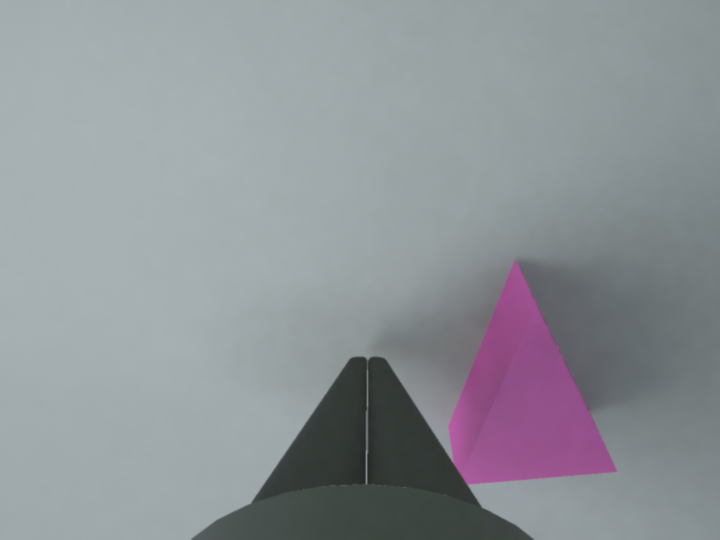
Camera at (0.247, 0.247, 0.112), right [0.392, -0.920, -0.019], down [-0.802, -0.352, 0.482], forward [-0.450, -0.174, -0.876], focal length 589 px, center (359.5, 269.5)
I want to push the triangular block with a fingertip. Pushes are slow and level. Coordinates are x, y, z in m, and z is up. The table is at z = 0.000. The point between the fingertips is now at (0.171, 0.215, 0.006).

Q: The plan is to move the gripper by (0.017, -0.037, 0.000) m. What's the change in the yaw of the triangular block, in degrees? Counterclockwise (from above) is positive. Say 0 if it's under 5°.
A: -42

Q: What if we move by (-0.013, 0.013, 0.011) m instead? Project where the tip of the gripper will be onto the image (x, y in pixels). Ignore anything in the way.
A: (288, 418)

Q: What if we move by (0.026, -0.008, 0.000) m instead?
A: (452, 284)

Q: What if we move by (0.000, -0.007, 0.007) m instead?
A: (397, 394)
